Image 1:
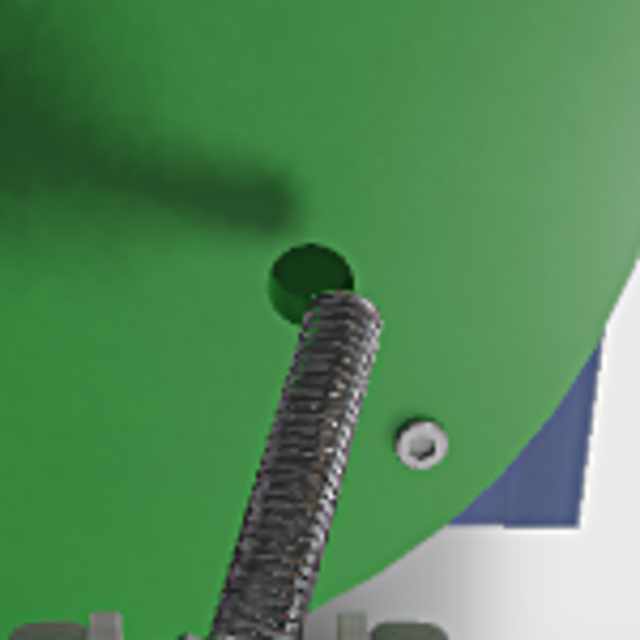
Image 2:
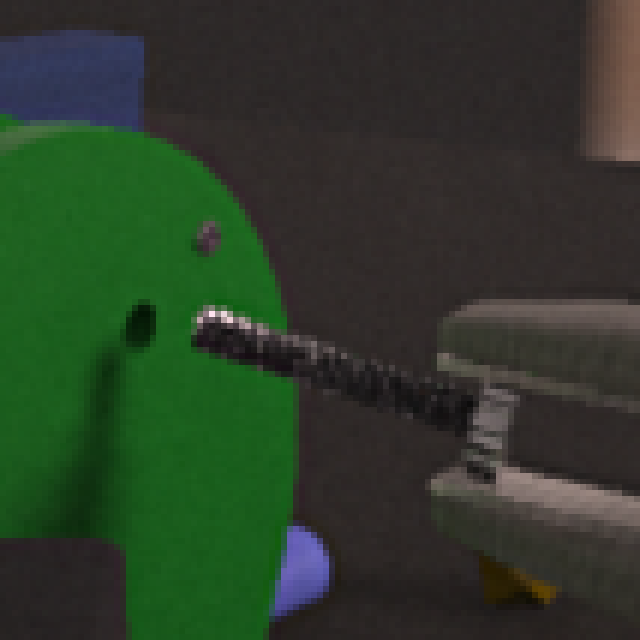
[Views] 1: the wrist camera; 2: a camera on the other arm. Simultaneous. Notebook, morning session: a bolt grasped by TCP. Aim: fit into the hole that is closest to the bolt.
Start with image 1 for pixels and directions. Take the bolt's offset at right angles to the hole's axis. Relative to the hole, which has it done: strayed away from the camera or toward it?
toward
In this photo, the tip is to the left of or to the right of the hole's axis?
right
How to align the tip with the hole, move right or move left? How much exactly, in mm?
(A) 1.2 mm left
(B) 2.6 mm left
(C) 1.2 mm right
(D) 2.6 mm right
B
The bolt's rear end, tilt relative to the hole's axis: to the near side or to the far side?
far side
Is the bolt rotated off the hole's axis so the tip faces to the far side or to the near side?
near side
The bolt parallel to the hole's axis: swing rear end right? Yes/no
yes
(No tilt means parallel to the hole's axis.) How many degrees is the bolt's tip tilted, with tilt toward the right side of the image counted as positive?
12°
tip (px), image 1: (344, 318)
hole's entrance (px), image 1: (310, 286)
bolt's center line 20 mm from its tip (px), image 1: (290, 510)
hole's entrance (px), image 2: (140, 328)
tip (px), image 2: (200, 327)
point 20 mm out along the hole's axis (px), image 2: (267, 356)
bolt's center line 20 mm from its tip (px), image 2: (348, 376)
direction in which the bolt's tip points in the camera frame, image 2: [-0.93, -0.27, 0.26]
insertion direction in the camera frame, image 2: [-0.83, -0.11, 0.55]
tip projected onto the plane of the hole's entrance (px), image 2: (130, 312)
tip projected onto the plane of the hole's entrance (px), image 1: (341, 261)
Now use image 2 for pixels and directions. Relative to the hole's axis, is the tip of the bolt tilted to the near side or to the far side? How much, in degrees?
19° to the near side
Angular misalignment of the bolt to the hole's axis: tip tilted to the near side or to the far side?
near side
